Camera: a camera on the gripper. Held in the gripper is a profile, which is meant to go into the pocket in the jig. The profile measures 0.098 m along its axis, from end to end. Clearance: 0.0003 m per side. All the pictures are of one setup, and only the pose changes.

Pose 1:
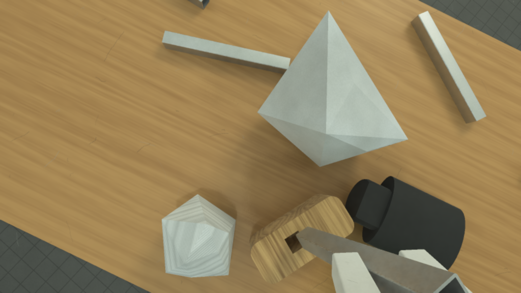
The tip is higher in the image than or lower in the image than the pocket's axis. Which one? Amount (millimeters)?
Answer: Higher, 4.1 mm
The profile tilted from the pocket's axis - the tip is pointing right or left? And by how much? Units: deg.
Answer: Left, 6 degrees
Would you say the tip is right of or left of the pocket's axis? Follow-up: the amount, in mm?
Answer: Right, 5.4 mm
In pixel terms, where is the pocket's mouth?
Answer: (295, 242)
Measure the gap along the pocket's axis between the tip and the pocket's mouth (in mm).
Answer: 6.0 mm

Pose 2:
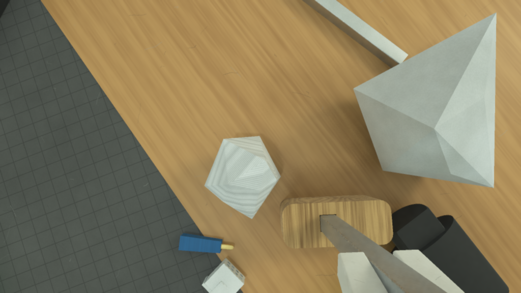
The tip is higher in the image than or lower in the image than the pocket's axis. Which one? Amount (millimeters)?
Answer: 0.0 mm
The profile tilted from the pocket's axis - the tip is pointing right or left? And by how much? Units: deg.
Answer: 0 degrees
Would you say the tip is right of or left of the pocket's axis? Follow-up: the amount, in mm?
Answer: 0.0 mm
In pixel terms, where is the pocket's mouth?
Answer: (328, 223)
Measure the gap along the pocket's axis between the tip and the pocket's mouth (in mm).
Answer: 0.1 mm
